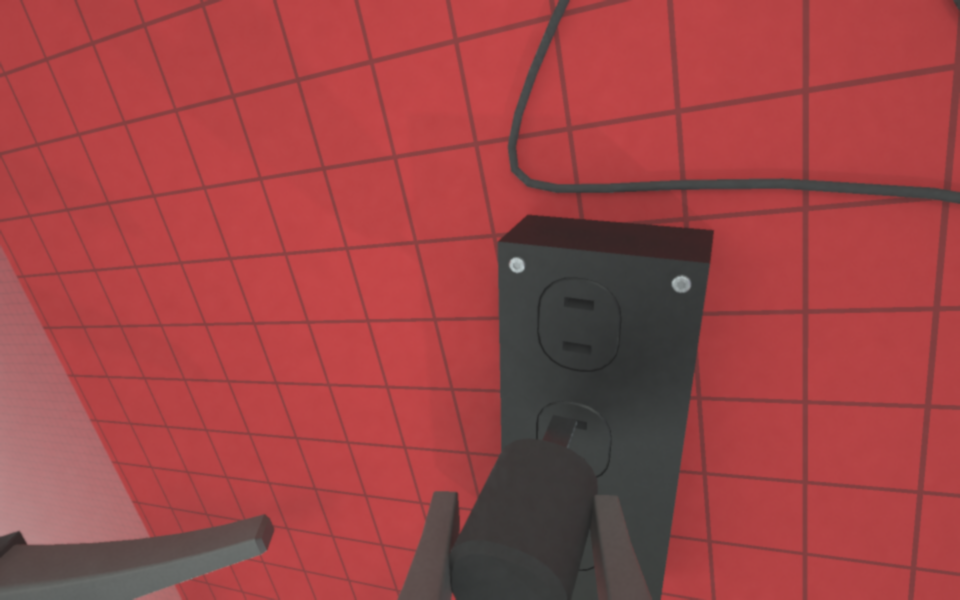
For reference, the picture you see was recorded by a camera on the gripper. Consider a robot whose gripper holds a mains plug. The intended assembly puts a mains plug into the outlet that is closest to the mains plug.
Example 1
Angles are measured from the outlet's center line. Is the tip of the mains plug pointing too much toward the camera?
Yes
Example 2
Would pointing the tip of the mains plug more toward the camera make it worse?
Yes
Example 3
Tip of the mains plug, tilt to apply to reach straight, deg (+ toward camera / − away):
-2°
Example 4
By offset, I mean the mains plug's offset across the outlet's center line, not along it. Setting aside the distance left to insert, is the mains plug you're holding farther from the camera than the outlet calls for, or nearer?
Nearer
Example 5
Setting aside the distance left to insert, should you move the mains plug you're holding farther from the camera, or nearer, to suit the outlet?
Farther
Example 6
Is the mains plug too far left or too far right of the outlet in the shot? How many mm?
Left, 2.7 mm
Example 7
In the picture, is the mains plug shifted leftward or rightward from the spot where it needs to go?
It's shifted leftward.
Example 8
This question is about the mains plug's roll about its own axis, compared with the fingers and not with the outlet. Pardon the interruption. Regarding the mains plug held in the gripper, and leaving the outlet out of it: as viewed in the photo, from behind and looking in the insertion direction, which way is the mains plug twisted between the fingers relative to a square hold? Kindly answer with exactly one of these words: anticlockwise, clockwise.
clockwise
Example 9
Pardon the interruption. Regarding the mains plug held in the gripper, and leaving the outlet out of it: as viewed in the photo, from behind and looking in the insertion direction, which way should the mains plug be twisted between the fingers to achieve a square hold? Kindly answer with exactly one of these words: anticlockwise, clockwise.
anticlockwise
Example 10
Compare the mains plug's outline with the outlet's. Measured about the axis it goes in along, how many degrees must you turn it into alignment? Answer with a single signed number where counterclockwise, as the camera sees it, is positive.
+3 degrees
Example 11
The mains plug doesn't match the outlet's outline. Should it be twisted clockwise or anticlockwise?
anticlockwise
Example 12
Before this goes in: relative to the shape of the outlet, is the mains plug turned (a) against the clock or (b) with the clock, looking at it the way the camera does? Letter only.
b
